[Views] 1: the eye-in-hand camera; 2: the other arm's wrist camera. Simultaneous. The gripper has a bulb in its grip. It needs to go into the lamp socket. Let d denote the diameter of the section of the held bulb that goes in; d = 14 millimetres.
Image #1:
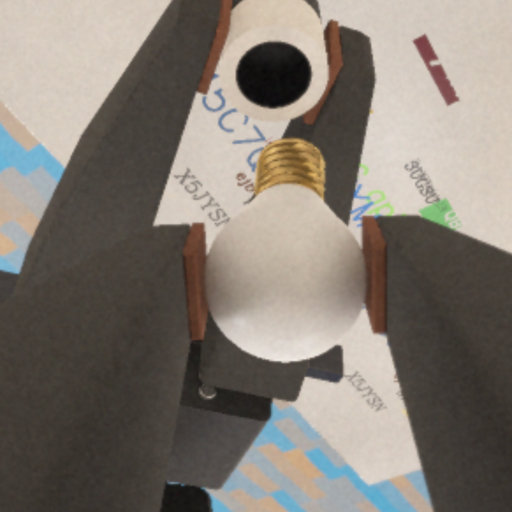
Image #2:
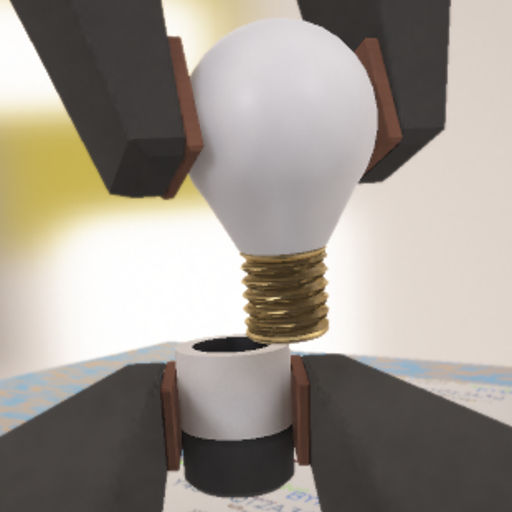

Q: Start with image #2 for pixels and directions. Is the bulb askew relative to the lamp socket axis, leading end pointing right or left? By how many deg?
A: right, 1°
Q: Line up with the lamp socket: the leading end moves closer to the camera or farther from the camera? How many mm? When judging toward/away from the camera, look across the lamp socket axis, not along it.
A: farther, 15.0 mm
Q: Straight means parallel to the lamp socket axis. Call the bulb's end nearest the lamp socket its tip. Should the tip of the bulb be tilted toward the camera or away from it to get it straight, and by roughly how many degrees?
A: Toward the camera, 7°
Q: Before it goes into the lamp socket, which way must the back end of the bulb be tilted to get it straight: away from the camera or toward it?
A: The back end must be tilted 7° away from the camera.
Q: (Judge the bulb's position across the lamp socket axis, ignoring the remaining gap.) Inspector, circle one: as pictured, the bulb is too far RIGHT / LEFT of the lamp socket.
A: Right
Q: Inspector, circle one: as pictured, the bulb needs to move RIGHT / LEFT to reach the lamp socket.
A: Left
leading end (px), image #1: (290, 161)
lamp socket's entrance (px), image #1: (273, 75)
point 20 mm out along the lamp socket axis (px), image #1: (275, 133)
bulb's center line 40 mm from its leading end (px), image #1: (283, 319)
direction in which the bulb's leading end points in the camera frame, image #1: [0.08, -0.73, 0.68]
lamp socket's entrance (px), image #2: (232, 344)
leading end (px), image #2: (287, 332)
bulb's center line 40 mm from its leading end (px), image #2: (272, 62)
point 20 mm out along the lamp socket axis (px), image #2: (225, 233)
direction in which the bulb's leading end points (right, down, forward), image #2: [0.10, 0.93, 0.35]
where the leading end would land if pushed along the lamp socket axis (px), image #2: (288, 359)
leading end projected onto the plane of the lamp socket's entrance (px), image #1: (289, 149)
